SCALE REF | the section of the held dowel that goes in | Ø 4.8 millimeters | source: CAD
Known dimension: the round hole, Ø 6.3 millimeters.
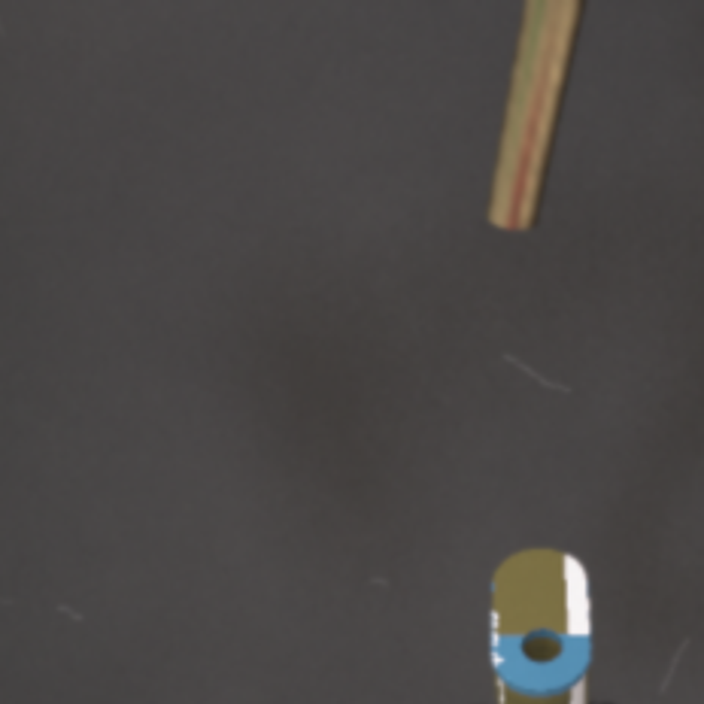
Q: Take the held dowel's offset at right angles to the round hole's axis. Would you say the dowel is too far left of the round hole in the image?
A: Yes

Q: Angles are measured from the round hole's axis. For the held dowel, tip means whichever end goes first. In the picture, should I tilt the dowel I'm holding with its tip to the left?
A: No

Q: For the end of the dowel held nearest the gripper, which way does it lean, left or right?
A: right

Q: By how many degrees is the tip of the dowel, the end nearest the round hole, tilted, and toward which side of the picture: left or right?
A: 11.2° to the left
